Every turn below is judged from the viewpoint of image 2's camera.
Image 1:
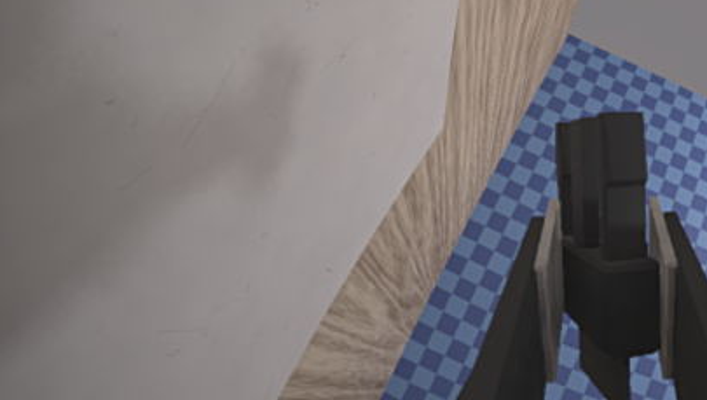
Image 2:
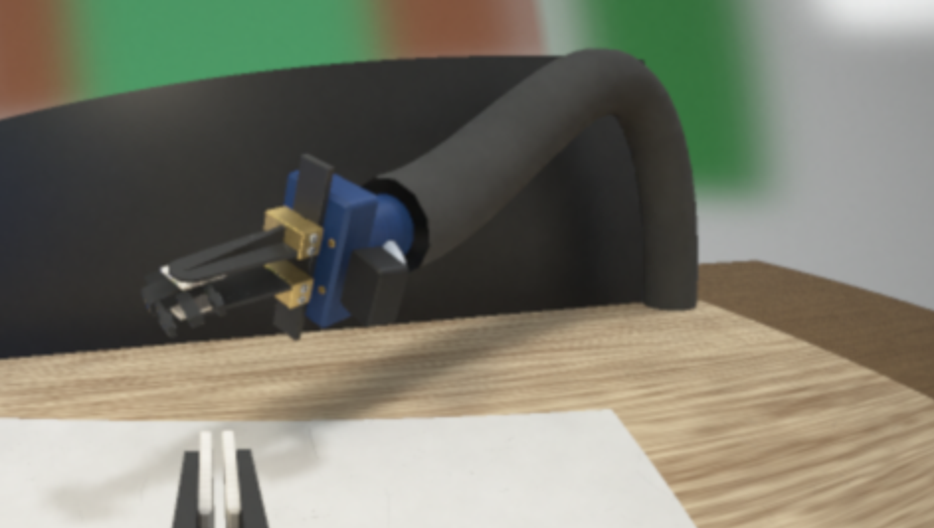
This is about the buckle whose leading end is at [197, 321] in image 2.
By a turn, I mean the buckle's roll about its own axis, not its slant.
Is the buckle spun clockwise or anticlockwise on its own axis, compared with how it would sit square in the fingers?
Anticlockwise
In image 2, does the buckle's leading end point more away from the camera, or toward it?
Toward
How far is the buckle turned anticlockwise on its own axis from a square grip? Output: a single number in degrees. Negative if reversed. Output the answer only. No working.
19
